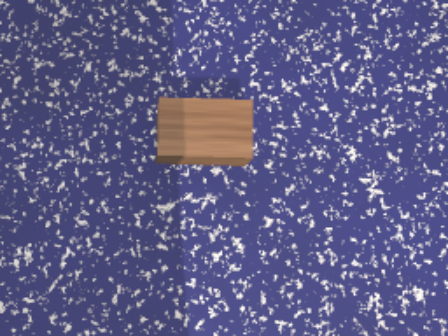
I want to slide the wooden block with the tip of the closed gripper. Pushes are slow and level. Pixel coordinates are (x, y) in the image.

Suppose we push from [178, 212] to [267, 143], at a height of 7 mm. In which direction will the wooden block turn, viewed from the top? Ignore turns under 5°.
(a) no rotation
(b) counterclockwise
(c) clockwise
b
